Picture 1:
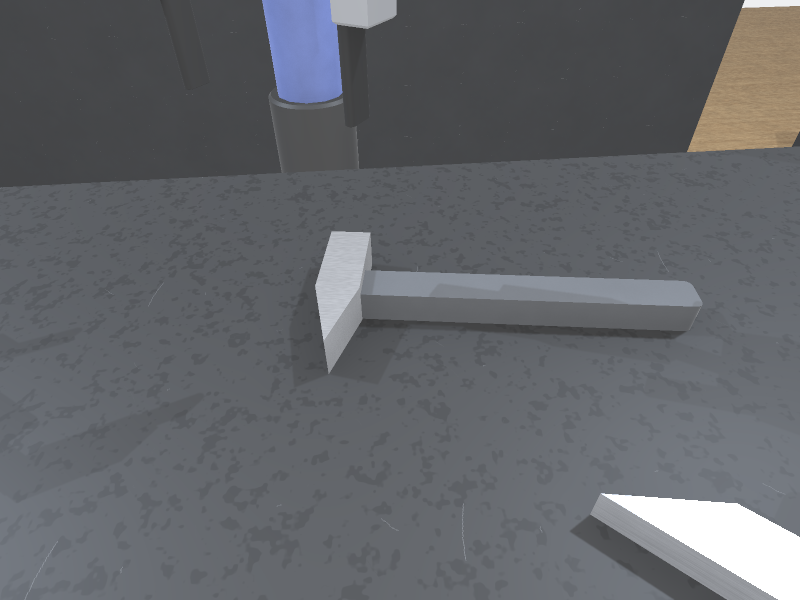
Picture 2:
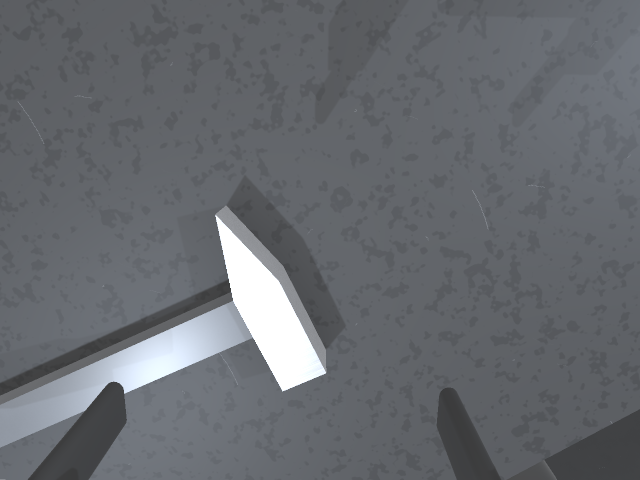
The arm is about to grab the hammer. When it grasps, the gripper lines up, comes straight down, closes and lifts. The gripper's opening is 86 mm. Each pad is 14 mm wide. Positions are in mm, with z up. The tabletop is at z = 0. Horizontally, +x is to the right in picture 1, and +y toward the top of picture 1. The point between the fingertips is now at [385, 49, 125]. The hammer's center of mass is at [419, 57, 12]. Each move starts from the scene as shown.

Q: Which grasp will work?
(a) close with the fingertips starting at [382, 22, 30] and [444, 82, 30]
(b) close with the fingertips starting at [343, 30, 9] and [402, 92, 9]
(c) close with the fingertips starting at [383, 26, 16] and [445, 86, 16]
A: (c)
